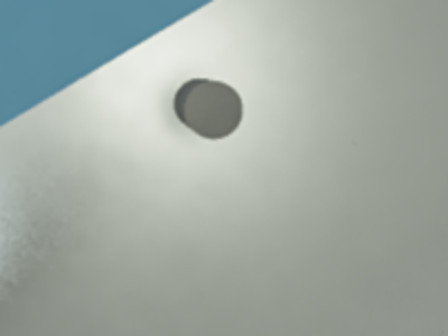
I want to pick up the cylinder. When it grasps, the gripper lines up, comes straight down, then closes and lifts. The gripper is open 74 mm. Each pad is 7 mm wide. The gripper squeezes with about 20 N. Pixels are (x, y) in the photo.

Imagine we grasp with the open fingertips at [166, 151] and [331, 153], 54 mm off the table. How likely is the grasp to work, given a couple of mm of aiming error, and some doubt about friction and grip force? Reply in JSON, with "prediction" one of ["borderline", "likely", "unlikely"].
{"prediction": "unlikely"}
